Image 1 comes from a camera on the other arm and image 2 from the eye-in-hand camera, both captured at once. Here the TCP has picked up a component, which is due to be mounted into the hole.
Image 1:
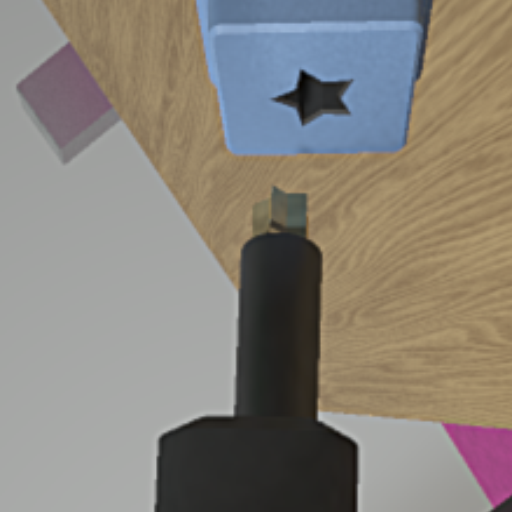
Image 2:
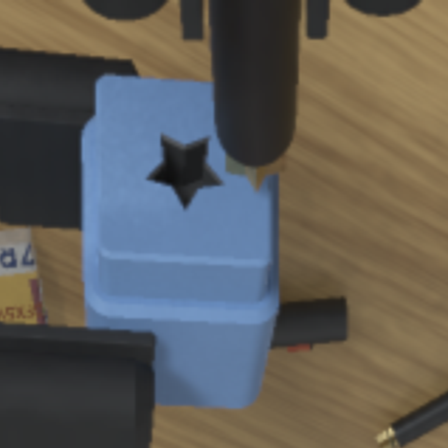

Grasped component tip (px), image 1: (283, 203)
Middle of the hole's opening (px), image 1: (315, 98)
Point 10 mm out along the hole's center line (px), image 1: (317, 217)
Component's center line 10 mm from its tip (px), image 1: (279, 307)
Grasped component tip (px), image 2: (255, 162)
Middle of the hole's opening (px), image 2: (185, 168)
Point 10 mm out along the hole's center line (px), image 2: (190, 81)
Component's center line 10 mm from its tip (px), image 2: (255, 75)
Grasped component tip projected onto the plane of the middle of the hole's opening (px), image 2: (249, 206)
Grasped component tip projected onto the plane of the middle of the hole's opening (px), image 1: (282, 142)
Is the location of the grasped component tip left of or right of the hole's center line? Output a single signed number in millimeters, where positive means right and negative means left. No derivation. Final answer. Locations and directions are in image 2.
6
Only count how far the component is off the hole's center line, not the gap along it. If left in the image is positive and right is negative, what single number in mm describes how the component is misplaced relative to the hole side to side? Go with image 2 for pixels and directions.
-6 mm
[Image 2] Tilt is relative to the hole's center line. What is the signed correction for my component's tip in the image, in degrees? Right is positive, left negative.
-6°
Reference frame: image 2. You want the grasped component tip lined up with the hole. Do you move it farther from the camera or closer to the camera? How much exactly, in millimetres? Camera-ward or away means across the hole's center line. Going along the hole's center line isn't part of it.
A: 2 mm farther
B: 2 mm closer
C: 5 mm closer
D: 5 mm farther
A
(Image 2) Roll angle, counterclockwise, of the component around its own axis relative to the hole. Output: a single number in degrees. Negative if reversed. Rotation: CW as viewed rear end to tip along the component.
1
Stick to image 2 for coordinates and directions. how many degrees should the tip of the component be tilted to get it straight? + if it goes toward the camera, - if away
+3°
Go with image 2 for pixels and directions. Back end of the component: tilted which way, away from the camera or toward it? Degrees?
Toward the camera, 3°
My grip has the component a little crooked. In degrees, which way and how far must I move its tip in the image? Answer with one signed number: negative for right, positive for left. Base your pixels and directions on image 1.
2°
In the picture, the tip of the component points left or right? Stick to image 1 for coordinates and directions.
right
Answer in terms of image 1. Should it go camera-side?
Yes.
